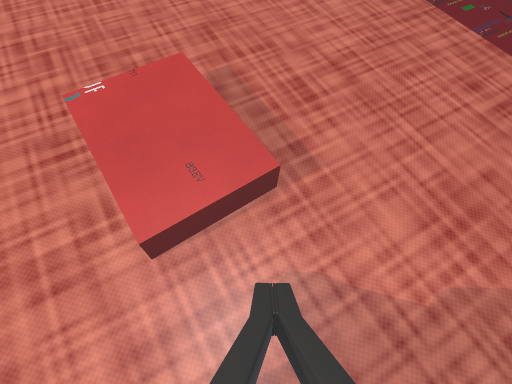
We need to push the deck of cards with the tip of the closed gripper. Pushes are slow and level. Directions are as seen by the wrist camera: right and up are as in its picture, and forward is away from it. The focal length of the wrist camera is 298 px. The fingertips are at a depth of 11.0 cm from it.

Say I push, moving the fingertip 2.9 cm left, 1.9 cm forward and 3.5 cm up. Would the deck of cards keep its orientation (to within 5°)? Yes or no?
Yes

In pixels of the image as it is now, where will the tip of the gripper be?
(202, 197)
